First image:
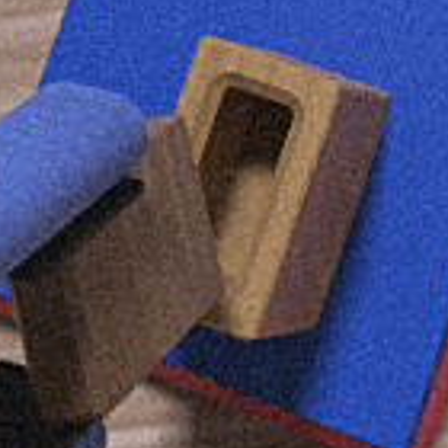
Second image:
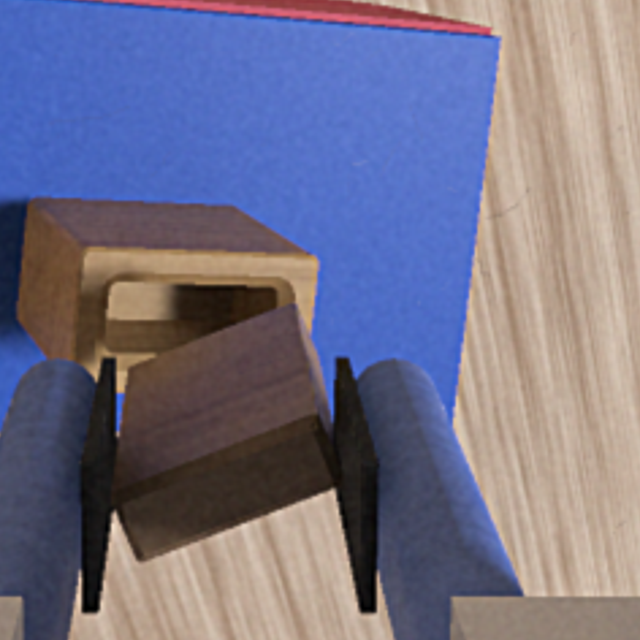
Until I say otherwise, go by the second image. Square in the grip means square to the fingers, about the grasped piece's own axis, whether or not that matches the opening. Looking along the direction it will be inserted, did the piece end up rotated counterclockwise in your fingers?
Yes

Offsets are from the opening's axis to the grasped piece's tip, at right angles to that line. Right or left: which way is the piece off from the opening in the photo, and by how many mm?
Left, 1.9 mm

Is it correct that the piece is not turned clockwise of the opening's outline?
Yes

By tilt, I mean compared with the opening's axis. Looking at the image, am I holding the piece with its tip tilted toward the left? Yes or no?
No

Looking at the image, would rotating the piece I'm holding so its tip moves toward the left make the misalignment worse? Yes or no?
No

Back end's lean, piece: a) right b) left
b
